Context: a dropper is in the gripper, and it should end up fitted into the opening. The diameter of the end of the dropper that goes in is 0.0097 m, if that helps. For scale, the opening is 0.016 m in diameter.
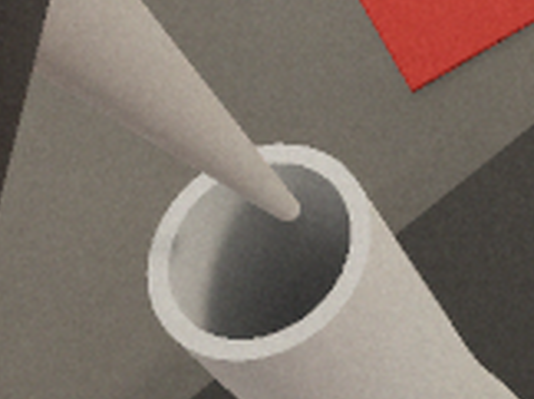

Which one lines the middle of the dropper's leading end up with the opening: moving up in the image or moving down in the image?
down

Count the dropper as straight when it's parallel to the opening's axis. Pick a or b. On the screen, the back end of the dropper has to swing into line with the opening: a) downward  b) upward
b

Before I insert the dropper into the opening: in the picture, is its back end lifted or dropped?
Dropped
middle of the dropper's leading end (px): [288, 210]
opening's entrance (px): [260, 248]
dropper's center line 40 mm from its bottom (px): [67, 14]
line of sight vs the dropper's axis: 30 deg
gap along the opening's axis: 6.1 mm
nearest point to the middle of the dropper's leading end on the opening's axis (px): [238, 222]
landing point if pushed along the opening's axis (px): [308, 236]
